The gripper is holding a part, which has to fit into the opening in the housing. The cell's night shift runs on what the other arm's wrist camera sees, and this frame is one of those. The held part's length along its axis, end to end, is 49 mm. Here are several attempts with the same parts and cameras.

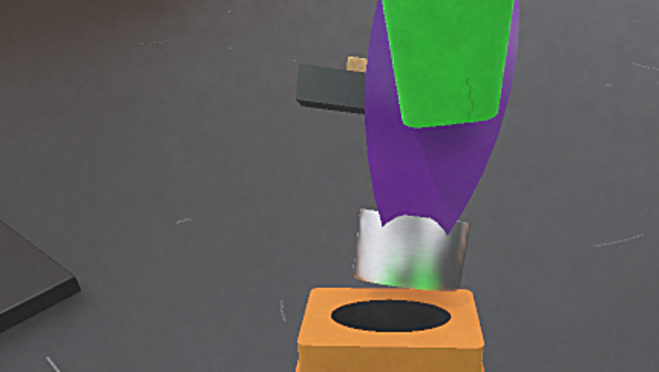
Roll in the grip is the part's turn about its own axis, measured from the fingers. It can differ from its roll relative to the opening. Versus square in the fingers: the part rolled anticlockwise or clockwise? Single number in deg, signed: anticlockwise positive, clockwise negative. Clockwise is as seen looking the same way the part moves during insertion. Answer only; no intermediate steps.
-5

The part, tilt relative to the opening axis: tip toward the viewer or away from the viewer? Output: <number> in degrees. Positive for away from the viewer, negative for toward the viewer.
-18

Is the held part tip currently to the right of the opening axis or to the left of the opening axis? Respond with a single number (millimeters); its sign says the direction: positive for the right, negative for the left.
2.1

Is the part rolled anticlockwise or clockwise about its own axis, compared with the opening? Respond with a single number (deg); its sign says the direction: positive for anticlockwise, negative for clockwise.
0

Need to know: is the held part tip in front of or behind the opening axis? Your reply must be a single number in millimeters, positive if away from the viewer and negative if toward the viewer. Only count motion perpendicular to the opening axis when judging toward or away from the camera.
3.8

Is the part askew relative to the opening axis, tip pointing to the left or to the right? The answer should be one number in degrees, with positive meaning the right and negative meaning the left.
-7
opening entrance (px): (390, 315)

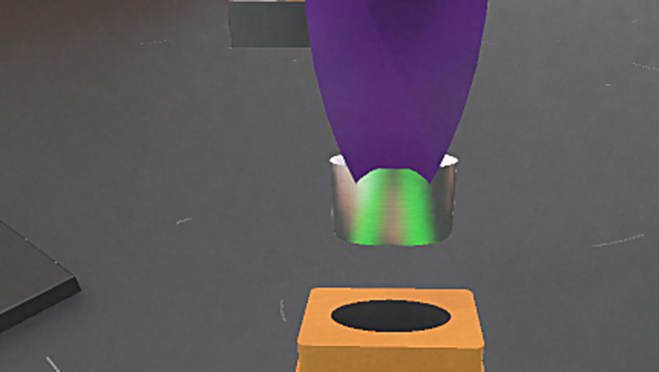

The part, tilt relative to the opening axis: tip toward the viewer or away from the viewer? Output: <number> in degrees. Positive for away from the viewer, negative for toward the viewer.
0

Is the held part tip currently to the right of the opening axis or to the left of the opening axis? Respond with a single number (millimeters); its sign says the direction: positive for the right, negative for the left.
0.0

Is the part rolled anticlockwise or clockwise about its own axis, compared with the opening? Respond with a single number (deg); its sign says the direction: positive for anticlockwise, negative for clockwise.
0

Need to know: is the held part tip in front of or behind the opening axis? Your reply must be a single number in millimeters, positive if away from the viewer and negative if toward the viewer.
0.0

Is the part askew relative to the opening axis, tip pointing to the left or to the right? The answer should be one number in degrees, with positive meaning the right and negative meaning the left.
0
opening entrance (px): (390, 315)

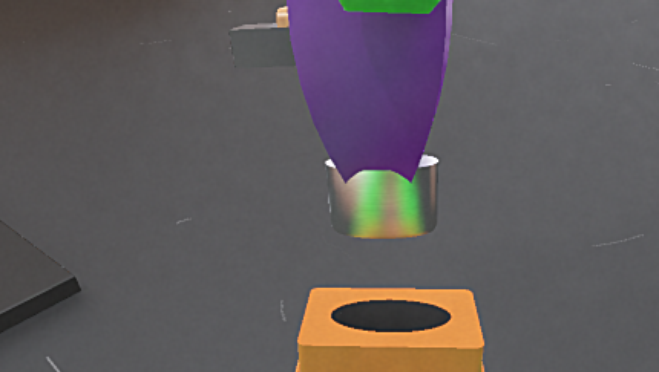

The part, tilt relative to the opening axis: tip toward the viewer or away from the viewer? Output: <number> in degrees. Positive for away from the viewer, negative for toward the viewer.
1

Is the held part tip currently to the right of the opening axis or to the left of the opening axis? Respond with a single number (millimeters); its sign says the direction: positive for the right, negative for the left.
-1.2

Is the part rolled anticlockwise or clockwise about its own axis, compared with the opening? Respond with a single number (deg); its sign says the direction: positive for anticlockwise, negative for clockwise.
-7

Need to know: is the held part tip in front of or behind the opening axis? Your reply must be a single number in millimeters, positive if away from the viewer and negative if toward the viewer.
9.2

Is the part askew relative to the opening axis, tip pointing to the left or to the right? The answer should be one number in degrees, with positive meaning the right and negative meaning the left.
3
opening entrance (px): (390, 315)

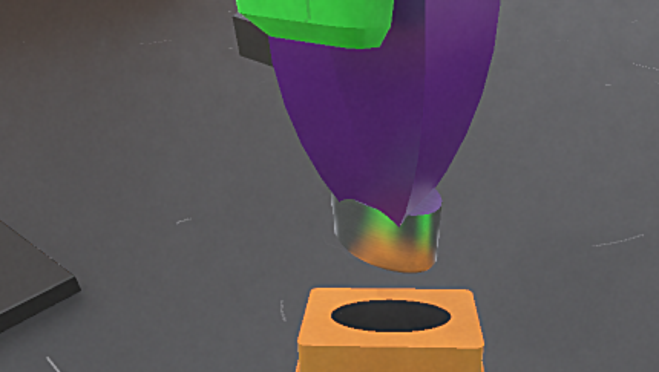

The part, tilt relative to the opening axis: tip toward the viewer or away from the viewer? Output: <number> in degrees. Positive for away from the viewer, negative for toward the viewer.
20

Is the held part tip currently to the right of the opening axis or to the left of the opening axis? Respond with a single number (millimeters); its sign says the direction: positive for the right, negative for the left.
-1.0

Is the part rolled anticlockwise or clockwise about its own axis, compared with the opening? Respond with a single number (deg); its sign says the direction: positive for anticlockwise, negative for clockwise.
-33

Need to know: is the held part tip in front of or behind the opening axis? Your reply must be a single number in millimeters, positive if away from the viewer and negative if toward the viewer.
1.3

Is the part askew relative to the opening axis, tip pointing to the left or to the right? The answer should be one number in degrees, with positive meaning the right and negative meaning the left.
1
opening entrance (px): (390, 315)

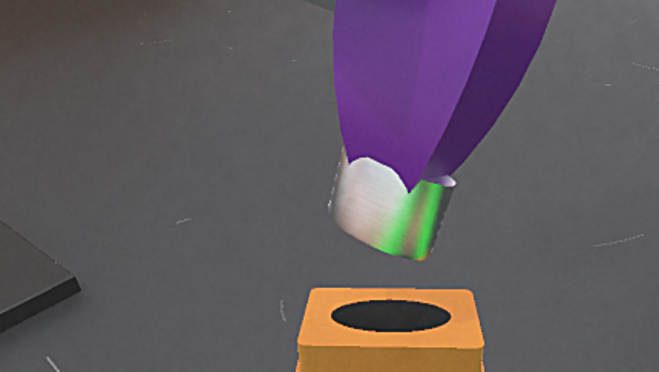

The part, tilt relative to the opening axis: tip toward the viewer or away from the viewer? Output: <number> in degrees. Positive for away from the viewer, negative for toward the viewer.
0

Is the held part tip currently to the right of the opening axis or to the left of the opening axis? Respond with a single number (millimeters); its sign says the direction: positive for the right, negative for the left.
-1.9

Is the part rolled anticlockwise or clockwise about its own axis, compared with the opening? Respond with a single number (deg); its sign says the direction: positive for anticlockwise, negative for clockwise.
-34

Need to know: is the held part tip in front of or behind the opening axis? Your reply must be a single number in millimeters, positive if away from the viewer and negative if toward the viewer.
-2.3

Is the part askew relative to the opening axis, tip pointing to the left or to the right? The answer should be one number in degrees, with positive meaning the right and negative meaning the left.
-15
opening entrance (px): (390, 315)

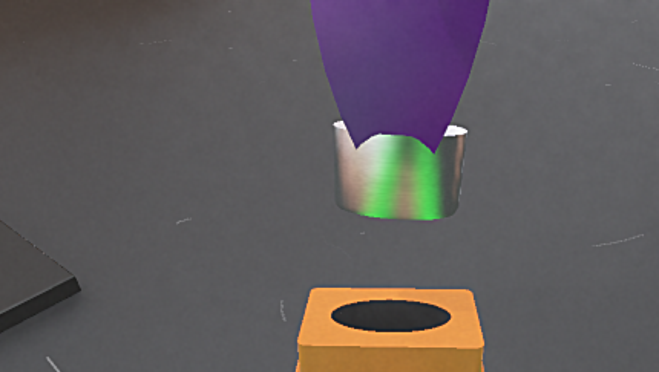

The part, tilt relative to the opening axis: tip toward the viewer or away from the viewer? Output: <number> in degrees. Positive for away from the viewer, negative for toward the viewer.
0

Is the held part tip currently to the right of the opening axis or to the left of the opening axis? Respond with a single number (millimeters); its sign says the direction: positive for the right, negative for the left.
0.4

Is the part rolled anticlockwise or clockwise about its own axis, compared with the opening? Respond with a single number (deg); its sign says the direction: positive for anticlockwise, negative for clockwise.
-7

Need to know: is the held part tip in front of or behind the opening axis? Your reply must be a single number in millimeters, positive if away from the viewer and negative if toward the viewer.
-1.9

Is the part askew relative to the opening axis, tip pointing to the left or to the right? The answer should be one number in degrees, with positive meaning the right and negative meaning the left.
-2
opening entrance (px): (390, 315)

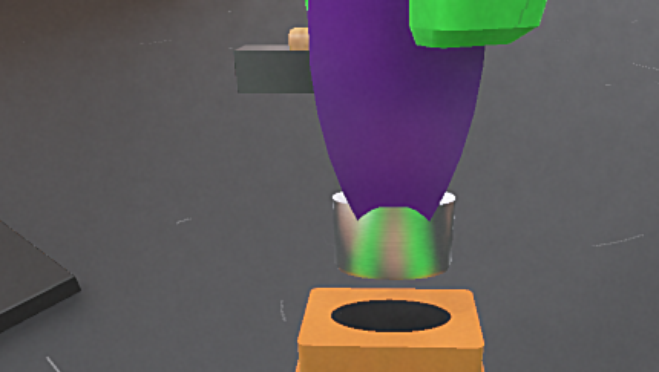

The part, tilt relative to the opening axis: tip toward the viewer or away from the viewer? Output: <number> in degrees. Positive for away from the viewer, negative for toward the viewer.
0

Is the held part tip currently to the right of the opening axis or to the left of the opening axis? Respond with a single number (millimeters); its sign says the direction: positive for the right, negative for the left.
0.1

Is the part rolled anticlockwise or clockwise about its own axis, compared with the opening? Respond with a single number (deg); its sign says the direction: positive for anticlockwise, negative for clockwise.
0

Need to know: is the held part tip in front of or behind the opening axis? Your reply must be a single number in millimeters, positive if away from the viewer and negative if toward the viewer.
0.0

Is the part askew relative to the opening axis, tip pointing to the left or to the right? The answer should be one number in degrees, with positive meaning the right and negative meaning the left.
0
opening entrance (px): (390, 315)
